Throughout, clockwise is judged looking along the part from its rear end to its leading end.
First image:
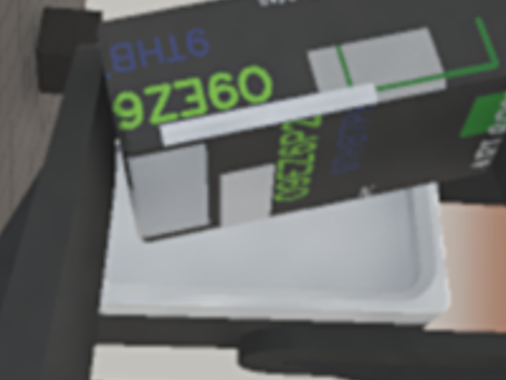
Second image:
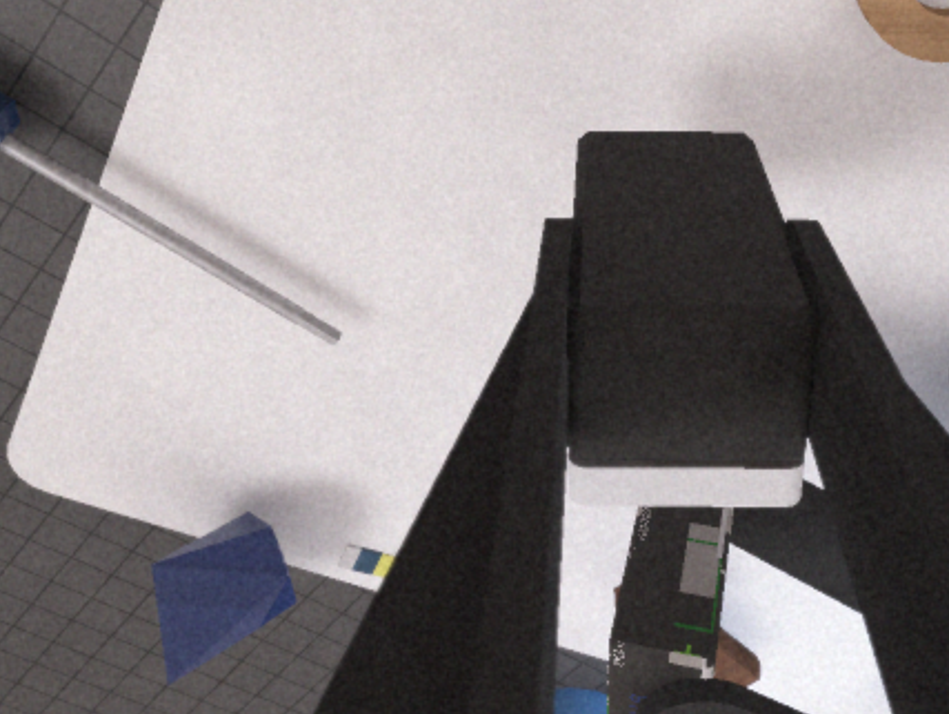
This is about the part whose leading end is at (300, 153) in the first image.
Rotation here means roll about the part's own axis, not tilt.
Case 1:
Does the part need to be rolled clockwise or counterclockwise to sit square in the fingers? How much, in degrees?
clockwise, 12°
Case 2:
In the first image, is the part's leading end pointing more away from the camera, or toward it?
away
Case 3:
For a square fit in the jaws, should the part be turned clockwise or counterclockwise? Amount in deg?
clockwise, 12°
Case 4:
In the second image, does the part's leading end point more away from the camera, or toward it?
toward
